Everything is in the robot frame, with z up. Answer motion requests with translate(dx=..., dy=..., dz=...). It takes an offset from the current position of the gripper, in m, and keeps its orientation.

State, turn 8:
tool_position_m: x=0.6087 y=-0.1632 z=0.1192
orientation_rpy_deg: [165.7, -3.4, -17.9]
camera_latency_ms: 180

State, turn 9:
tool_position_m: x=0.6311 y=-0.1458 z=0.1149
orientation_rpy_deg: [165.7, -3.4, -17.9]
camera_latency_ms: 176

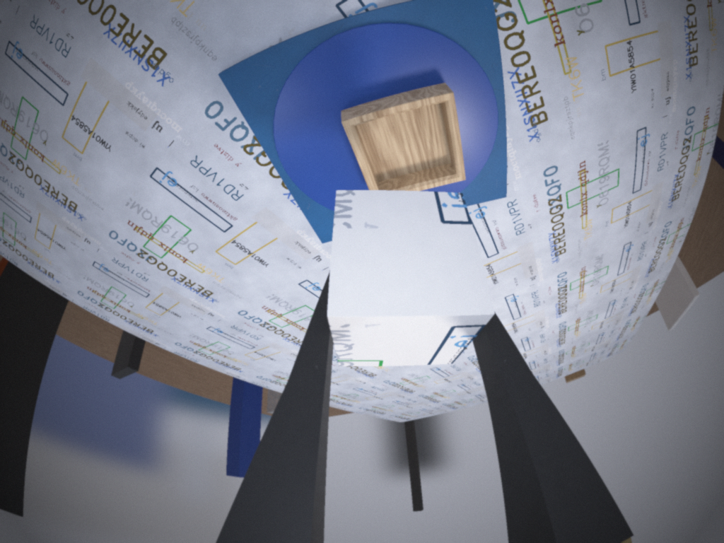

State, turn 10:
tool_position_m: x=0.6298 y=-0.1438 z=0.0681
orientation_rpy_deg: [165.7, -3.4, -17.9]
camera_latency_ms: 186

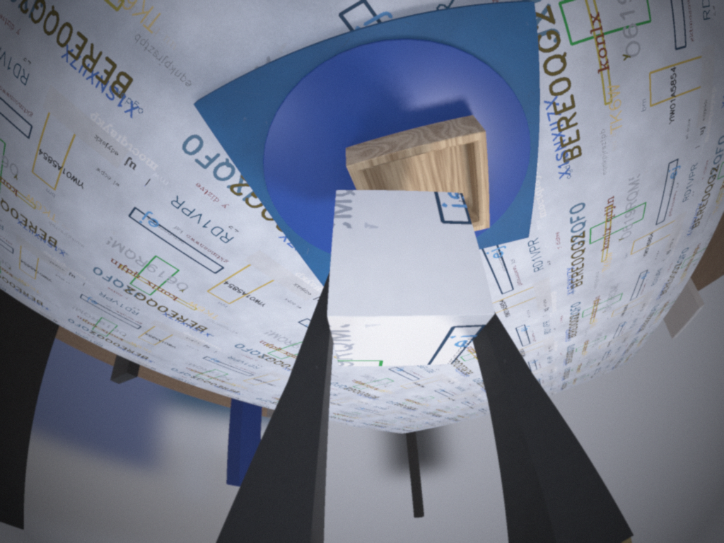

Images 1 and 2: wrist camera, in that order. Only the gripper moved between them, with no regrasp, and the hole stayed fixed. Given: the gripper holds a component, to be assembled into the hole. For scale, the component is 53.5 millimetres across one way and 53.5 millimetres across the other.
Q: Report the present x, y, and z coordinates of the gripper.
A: x=0.6298 y=-0.1438 z=0.0681

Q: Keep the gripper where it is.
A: translate(dx=0.0000, dy=0.0000, dz=0.0000)
